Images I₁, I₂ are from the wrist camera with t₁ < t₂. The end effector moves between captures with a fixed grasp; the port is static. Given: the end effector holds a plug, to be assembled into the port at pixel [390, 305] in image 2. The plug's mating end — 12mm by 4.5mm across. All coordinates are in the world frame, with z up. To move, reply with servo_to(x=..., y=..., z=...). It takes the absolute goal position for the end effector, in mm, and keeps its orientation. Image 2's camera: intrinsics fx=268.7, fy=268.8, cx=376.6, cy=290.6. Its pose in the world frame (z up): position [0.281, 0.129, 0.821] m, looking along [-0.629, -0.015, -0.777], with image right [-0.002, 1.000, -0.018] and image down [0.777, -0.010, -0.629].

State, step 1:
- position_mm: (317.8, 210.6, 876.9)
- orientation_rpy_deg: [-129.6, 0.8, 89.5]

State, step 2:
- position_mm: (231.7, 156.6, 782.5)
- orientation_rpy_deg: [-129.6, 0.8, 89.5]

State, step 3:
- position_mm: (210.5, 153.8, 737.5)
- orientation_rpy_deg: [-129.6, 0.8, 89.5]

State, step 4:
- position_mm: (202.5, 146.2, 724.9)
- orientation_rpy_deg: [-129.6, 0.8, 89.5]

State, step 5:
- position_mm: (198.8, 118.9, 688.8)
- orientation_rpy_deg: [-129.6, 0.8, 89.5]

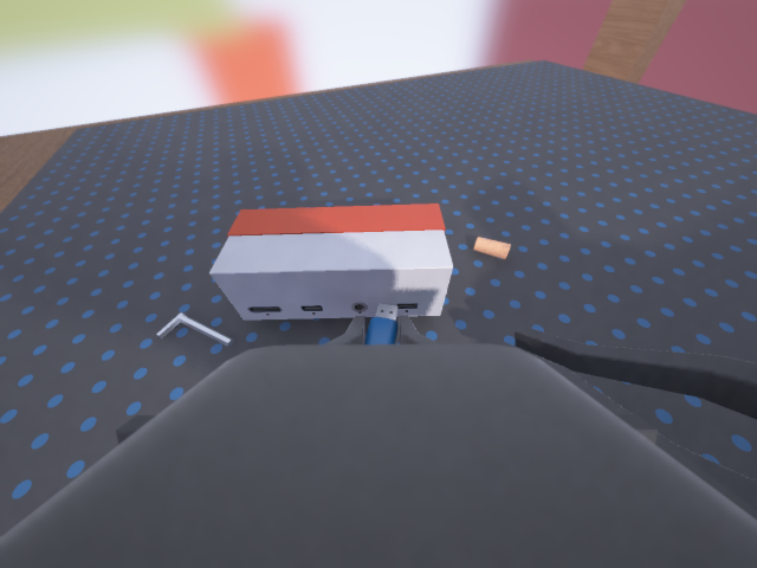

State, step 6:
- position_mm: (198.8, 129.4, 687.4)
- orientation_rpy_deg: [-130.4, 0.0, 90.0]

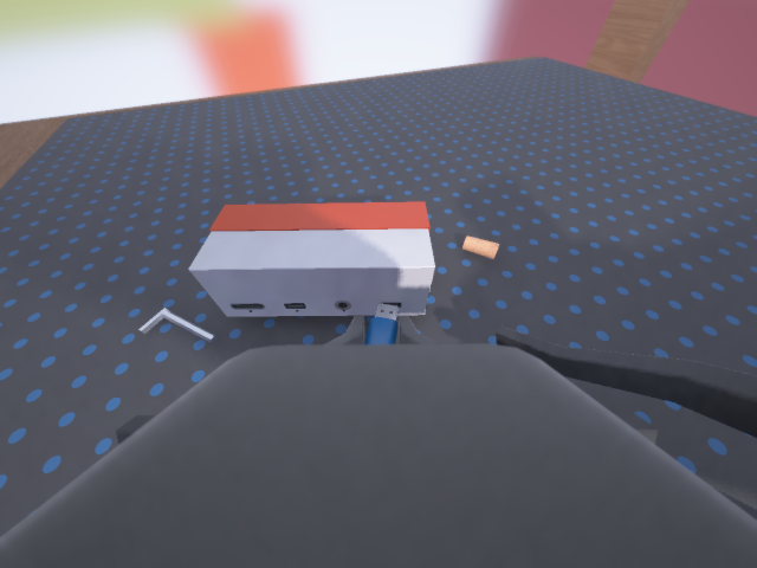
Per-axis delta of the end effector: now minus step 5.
(0.0, 10.5, -1.4)

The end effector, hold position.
servo_to(x=198.8, y=129.4, z=687.4)
